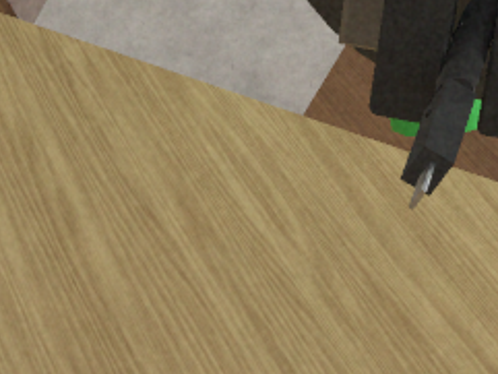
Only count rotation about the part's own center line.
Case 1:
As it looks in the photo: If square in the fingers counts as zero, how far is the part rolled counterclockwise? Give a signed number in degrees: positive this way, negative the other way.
-21
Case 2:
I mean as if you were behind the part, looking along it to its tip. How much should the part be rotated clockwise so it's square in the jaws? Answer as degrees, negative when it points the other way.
21
